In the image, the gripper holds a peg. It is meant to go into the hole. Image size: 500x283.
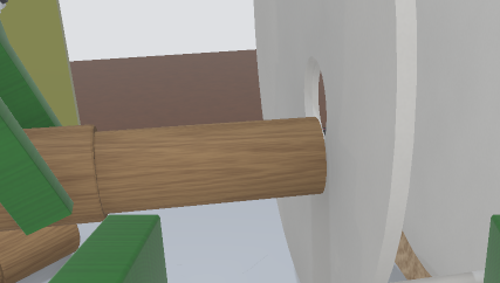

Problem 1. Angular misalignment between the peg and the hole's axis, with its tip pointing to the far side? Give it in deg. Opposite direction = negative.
-1
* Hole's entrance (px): (314, 104)
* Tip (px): (317, 155)
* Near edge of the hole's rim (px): (324, 102)
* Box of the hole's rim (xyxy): [305, 63, 324, 144]
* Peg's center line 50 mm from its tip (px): (145, 169)
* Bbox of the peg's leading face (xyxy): [309, 116, 326, 193]
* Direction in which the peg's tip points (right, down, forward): [0.97, -0.11, 0.21]
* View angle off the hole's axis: 77 degrees
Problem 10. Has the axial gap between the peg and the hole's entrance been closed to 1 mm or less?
Yes
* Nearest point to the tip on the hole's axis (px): (313, 104)
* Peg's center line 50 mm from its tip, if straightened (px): (145, 170)
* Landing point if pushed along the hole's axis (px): (318, 155)
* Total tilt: 1 degree
